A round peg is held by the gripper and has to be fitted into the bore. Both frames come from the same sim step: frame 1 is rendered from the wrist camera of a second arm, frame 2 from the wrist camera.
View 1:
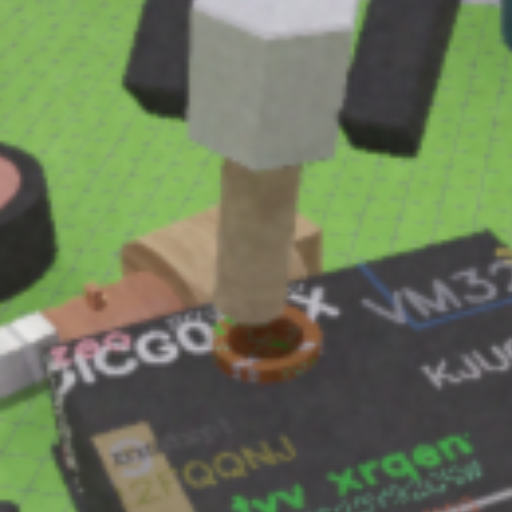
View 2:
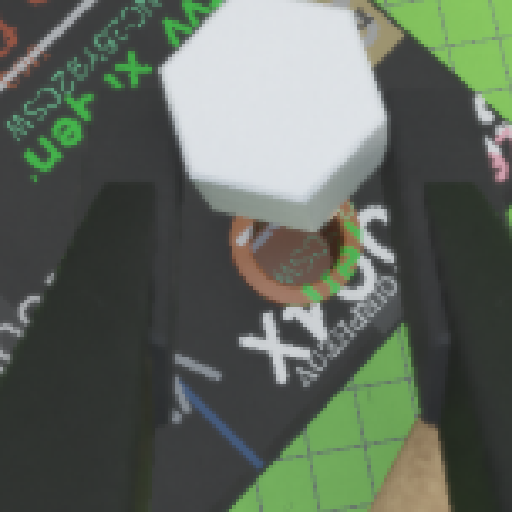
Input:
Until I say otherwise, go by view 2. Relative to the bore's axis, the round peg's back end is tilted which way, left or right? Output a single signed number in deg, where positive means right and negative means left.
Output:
-6.9
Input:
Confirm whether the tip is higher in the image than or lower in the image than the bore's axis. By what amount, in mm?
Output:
Higher, 4.9 mm
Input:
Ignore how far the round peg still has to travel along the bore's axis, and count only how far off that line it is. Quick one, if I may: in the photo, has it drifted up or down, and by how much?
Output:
Up, 4.9 mm
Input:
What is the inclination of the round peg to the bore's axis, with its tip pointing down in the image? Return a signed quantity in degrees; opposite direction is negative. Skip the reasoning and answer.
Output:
+0.3
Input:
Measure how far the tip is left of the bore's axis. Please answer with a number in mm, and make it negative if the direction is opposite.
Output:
-0.4
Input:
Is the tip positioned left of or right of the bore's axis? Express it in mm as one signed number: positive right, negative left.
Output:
+0.4
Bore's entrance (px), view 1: [265, 335]
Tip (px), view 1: [248, 308]
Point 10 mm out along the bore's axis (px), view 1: [263, 280]
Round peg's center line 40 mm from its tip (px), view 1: [273, 42]
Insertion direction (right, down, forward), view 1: [0.04, 0.70, 0.71]
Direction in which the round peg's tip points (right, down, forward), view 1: [-0.07, 0.66, 0.74]
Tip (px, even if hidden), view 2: [303, 189]
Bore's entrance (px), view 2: [296, 238]
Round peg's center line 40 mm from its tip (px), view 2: [275, 107]
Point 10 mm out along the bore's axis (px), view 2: [301, 225]
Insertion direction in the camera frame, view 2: [0.00, 0.26, 0.97]
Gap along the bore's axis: 8.2 mm
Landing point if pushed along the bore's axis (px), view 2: [299, 201]
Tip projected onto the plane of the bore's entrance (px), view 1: [250, 353]
